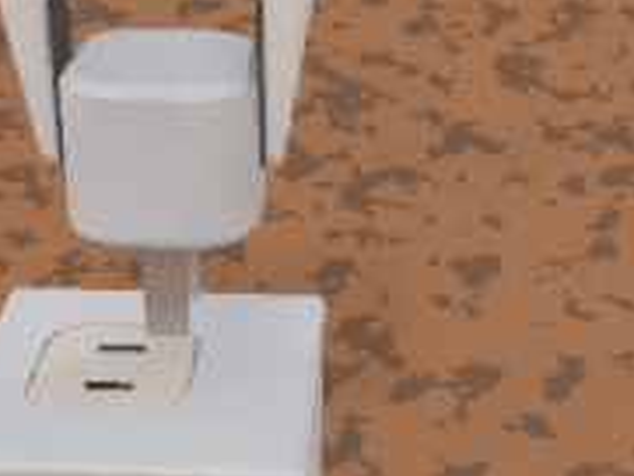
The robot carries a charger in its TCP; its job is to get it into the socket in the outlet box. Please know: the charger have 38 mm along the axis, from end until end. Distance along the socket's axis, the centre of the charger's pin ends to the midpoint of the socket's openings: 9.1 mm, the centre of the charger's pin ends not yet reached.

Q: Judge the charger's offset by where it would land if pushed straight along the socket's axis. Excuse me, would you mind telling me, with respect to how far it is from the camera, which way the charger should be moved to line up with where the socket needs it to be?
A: Farther from the camera

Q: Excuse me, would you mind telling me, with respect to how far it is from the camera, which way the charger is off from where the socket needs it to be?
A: Too near the camera

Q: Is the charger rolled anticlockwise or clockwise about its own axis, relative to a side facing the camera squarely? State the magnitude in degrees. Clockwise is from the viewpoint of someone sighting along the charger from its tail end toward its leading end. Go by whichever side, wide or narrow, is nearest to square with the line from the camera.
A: 8° clockwise
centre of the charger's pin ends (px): (173, 317)
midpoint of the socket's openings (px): (115, 366)
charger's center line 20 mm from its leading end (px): (168, 187)
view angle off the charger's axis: 65°
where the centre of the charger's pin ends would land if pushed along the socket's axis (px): (175, 372)
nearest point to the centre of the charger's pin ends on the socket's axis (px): (112, 311)
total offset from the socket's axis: 9.4 mm
